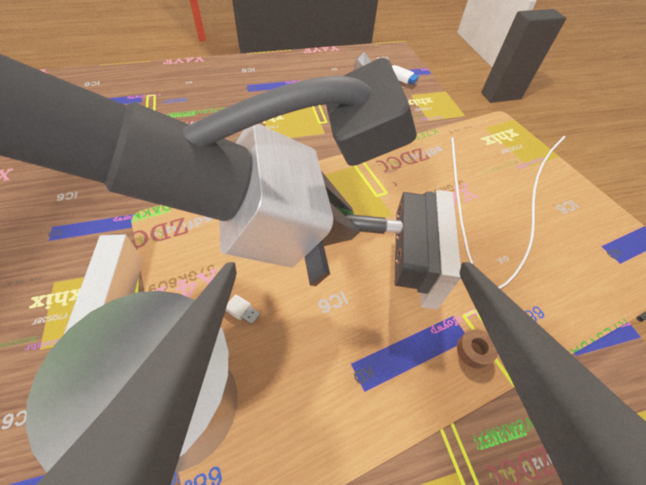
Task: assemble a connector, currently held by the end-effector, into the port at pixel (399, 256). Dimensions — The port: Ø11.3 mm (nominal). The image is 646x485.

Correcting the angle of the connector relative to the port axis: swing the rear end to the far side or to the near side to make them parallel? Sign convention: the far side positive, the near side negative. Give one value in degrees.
2

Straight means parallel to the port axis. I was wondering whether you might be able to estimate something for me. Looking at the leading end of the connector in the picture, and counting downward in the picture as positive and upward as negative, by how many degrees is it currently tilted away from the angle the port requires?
-3°

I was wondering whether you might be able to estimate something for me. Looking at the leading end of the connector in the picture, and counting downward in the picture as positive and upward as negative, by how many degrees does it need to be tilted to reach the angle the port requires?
+3°

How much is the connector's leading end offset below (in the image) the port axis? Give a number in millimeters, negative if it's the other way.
-24.2

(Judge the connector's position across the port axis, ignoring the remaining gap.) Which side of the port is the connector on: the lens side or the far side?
the lens side

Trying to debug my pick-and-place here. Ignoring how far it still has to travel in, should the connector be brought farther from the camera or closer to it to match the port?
Farther
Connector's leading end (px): (401, 227)
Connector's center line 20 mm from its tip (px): (377, 225)
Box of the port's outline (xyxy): [397, 249, 400, 262]
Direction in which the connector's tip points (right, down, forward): [1.00, 0.09, -0.01]
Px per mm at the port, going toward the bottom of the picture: 1.1
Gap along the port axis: 5.3 mm
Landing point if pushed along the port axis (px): (408, 228)
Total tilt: 3°
